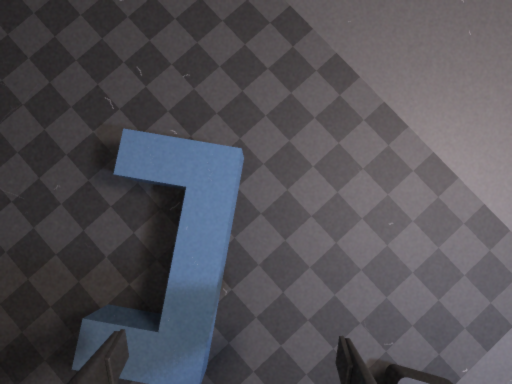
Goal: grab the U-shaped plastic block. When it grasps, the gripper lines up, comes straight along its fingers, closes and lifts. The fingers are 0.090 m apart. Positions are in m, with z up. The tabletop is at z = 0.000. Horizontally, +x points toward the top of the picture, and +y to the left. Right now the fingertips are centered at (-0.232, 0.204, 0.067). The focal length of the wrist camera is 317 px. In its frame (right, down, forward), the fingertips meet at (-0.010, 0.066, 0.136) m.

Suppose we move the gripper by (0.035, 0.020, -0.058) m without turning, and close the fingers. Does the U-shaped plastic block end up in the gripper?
Yes

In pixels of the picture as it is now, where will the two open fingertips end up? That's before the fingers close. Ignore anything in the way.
(136, 248) and (280, 252)

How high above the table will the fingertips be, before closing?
0.009 m

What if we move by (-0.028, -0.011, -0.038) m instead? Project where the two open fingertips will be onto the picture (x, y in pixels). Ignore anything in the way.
(173, 369) and (340, 374)

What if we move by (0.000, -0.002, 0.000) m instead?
(133, 342) and (342, 348)

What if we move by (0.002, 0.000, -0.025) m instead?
(147, 318) and (324, 324)
